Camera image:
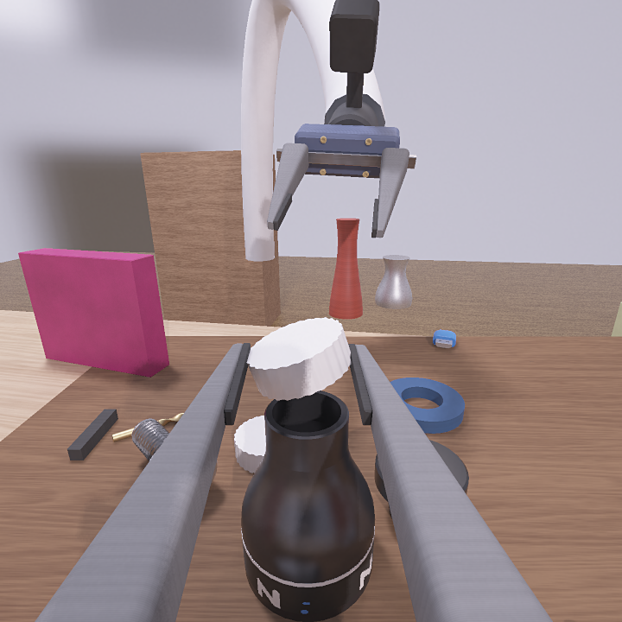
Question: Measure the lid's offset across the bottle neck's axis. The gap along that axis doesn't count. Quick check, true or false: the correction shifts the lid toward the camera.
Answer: True
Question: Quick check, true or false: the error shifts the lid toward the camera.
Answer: False
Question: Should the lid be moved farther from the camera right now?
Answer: No
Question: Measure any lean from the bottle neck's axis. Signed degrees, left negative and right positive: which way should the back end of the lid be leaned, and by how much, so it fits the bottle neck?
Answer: +18°
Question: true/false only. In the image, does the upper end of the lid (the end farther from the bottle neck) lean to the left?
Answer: true
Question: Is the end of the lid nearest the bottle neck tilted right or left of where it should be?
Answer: right
